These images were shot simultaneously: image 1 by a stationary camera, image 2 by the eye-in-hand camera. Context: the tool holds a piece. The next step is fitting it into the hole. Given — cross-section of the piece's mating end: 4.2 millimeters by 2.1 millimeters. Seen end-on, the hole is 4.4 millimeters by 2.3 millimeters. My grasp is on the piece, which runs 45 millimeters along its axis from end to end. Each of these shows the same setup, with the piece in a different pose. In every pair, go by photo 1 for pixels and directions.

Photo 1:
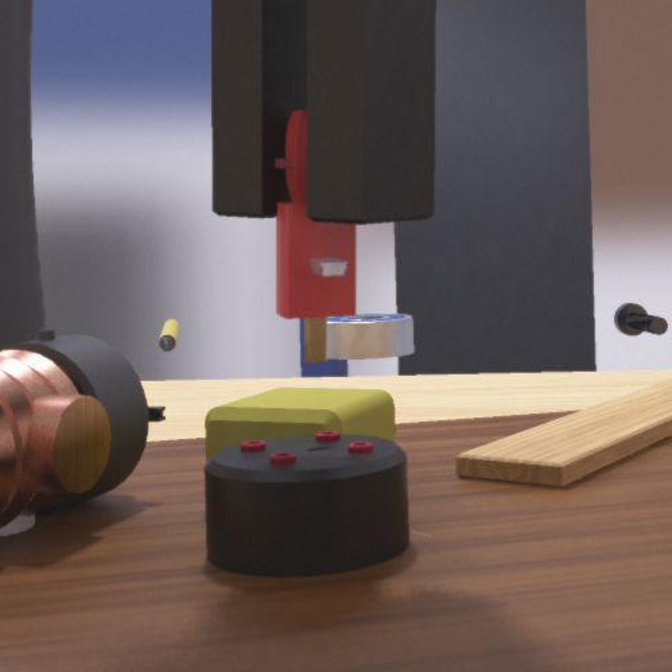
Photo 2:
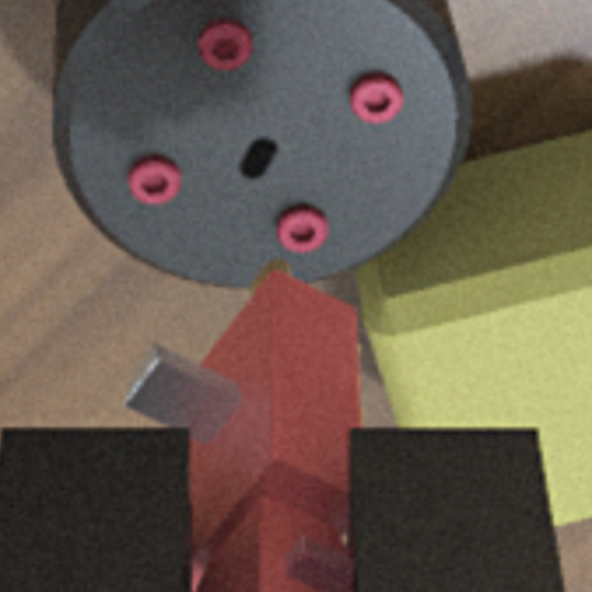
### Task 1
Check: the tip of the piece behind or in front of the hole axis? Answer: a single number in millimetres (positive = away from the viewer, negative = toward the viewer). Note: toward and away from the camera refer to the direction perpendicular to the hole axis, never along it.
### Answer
0.0
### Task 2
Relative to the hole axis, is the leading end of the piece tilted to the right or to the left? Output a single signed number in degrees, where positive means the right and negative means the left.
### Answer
-2
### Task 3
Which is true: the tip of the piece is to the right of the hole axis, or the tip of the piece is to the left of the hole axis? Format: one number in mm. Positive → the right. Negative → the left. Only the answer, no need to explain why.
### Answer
0.0

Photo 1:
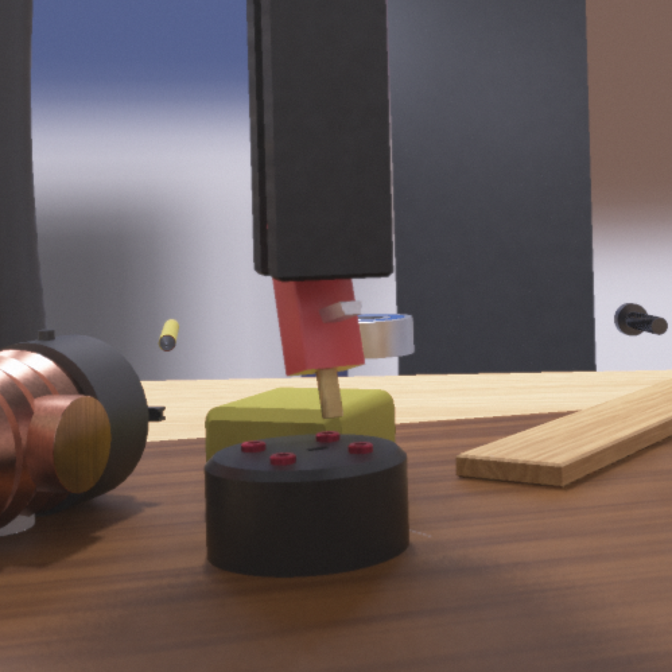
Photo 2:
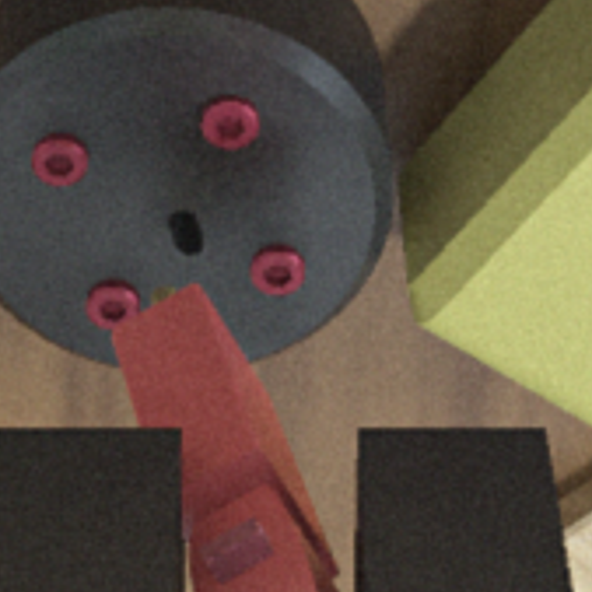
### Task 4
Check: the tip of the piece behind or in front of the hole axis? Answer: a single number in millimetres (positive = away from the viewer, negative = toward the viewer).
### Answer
-0.6
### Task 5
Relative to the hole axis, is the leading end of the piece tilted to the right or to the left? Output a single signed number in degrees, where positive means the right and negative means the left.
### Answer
7
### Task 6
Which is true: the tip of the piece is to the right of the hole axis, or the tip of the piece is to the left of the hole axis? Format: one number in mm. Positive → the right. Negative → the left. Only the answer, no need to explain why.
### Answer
2.8

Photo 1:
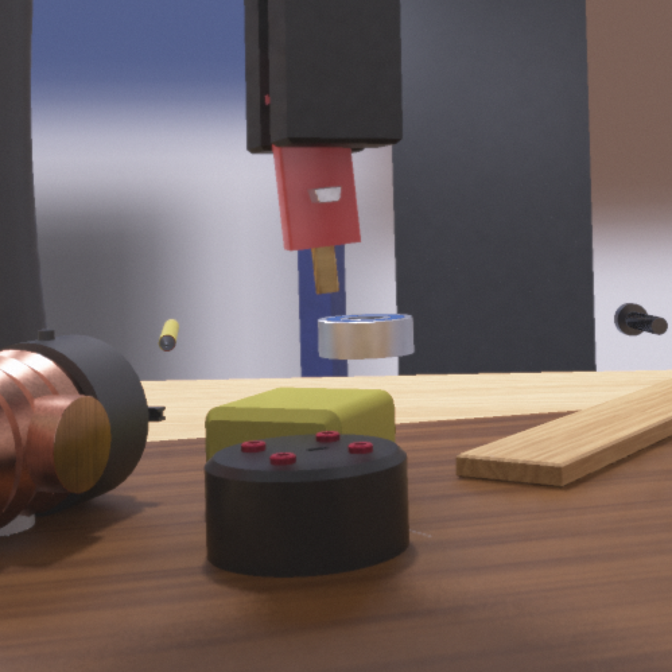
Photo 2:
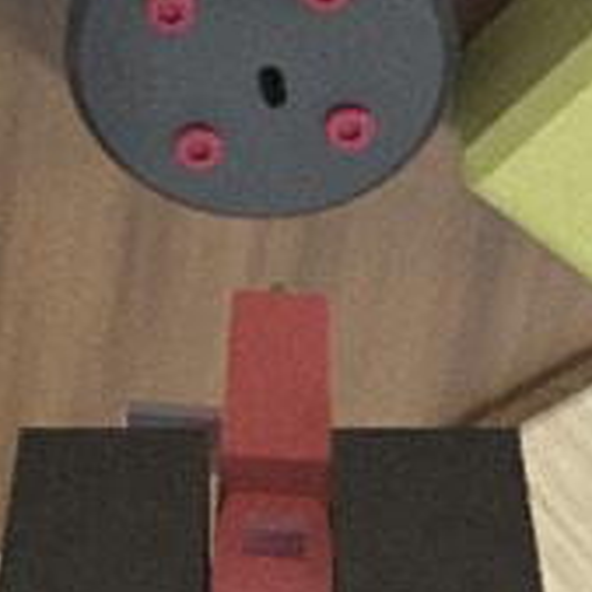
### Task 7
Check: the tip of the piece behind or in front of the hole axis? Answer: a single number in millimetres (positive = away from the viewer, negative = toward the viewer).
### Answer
1.3
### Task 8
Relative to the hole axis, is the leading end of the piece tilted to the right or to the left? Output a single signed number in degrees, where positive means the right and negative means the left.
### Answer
5
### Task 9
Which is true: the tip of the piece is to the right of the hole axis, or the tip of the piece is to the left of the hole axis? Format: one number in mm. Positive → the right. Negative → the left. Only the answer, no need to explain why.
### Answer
2.5

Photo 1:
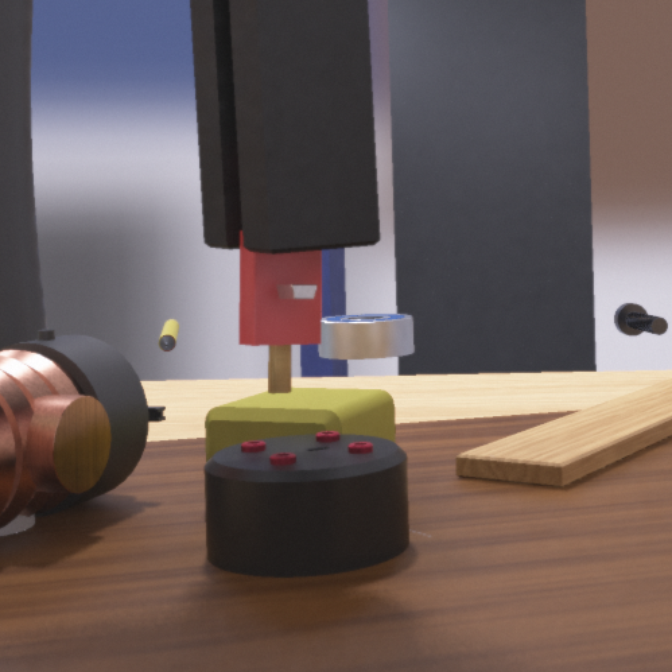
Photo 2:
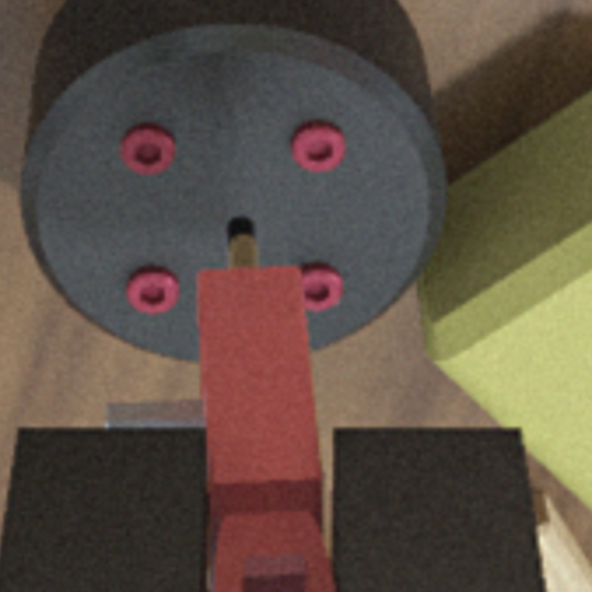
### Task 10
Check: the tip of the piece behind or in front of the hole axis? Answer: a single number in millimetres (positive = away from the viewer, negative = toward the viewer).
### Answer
-2.7
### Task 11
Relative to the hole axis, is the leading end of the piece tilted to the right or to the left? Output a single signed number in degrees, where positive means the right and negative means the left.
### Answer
-2
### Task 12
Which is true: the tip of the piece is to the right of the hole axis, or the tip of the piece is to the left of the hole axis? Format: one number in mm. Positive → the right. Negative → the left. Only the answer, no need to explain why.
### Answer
-6.5

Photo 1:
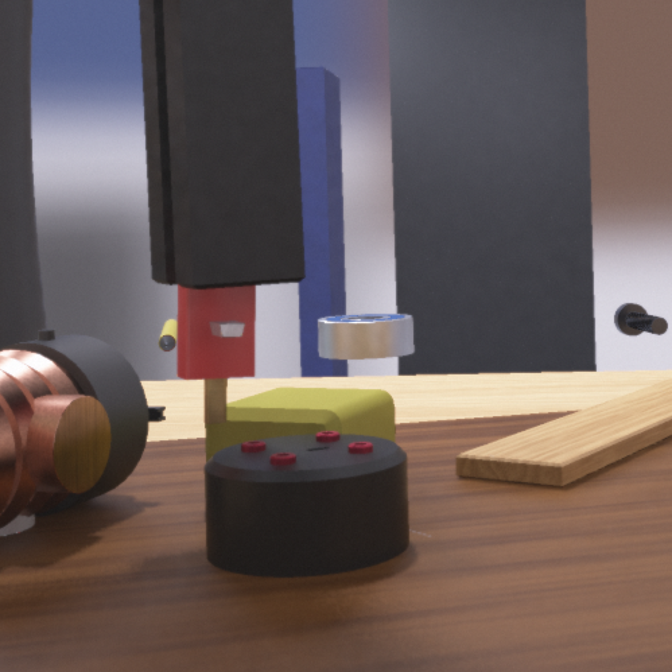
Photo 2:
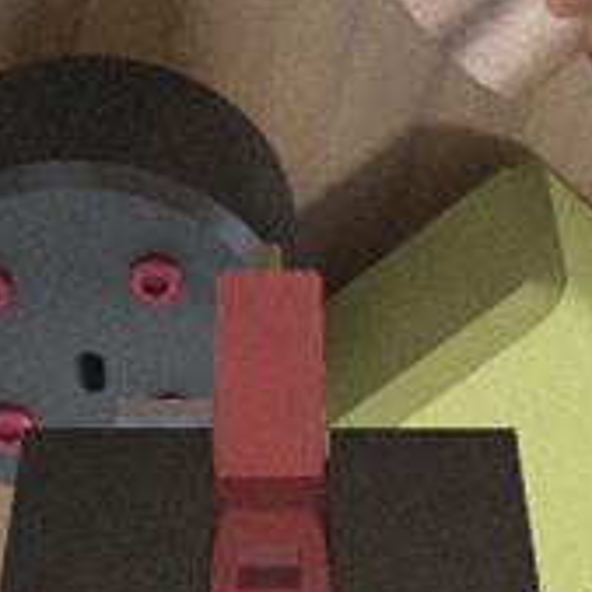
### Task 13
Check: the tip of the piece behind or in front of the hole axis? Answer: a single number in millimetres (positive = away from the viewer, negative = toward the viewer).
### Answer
9.7
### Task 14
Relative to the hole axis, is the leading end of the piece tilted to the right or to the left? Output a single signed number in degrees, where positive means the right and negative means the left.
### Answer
-2
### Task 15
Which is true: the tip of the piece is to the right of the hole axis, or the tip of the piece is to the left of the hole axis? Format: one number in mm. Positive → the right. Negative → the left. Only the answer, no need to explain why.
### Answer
-18.2

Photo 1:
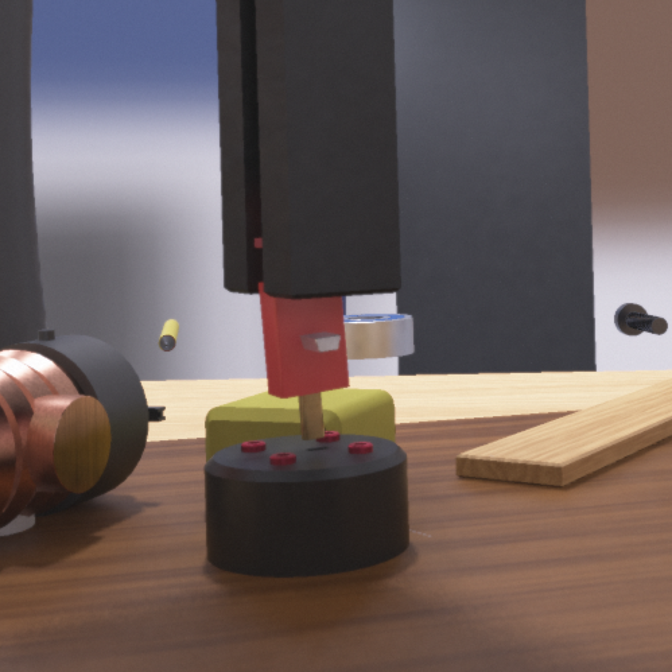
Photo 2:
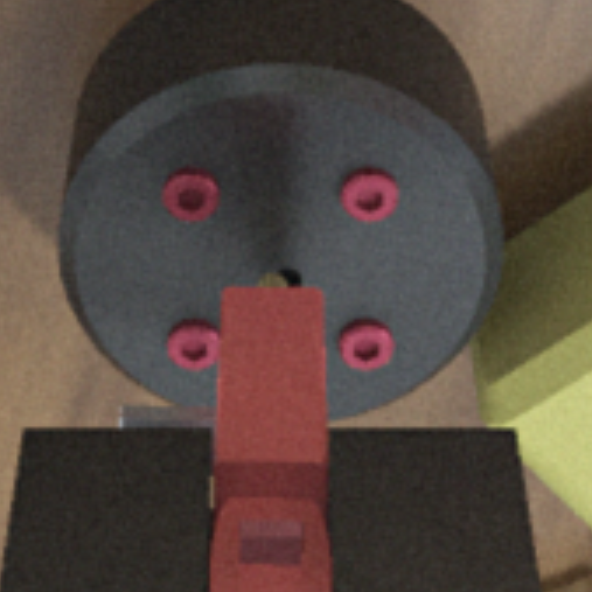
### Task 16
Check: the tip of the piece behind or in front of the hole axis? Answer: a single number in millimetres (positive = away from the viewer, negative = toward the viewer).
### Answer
-1.7
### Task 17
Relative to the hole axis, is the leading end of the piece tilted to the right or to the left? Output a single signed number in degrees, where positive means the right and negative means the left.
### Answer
3
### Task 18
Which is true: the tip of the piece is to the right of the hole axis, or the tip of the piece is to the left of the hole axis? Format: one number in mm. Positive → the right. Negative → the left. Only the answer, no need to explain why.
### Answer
-0.8
